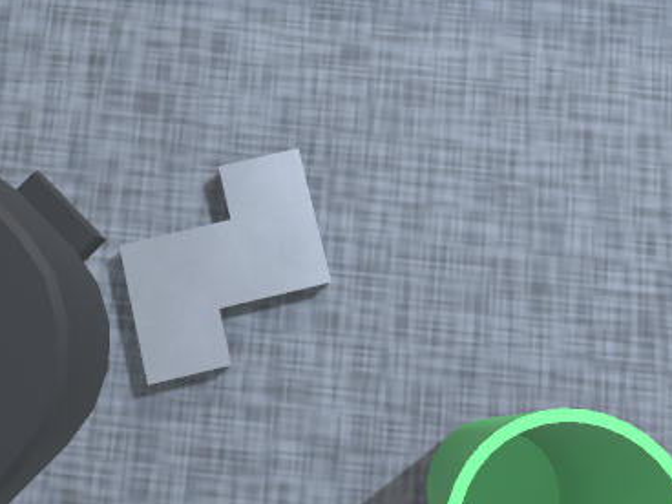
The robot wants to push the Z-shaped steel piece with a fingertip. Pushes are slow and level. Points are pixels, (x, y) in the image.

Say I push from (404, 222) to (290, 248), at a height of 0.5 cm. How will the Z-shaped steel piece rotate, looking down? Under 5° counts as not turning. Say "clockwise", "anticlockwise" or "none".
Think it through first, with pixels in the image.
In the image, it goes mostly left.
The center of mass is at (225, 264).
The push's line passes through the center of mass.
Pushing left, through the center of mass, slides it with almost no turn.
Answer: none
